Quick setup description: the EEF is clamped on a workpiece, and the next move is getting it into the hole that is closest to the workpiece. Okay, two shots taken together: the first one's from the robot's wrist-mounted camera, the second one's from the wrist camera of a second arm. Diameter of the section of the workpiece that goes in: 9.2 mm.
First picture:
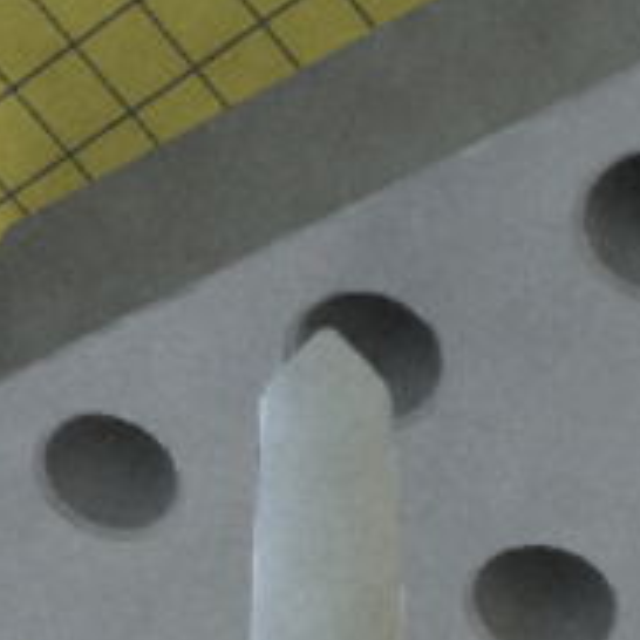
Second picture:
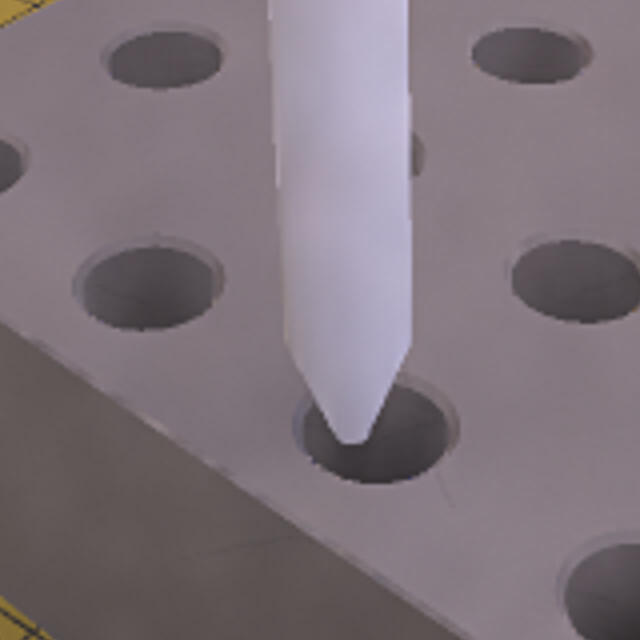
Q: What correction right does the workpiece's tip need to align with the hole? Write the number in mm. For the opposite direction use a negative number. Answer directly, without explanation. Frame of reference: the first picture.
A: 3.2
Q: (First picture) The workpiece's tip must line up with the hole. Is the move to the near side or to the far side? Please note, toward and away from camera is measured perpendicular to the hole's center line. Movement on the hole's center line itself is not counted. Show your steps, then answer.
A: The first picture: tip at (327, 342), hole at (365, 361)
The second picture: tip at (351, 435), hole at (375, 424)
Let g be the gap along the axis, d the offset away from the first picture's camera, and s the offset to the right in the first picture
s ≈ -3.2 mm
In the first picture it looks -0.3 mm out along the axis: 0.59 g + 0.81 d + 0.01 s = -0.3
In the second picture it looks -0.9 mm out along the axis: 0.73 g - 0.04 d + 0.68 s = -0.9
Solving: g = 1.7 mm, d = -1.5 mm
Answer: far side
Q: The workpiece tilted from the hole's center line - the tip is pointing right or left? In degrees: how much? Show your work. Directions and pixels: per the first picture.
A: Tip at (327, 342)
20 mm back along its center line: (327, 516)
If it were straight, that would be at (258, 509)
The difference has a component of 67.0 px right
At about 15.44 px/mm, that's 67.0 / 15.44 = 4.3 mm
Its back end leans asin(4.3 / 20) = 12° that way, so its tip points left
Answer: left, 12 degrees
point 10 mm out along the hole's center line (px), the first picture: (336, 440)
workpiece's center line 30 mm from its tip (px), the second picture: (339, 49)
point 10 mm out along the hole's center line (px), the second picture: (378, 323)
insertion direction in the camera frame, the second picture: [-0.02, 0.72, 0.69]
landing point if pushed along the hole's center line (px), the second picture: (351, 452)
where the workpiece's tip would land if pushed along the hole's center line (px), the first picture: (332, 329)
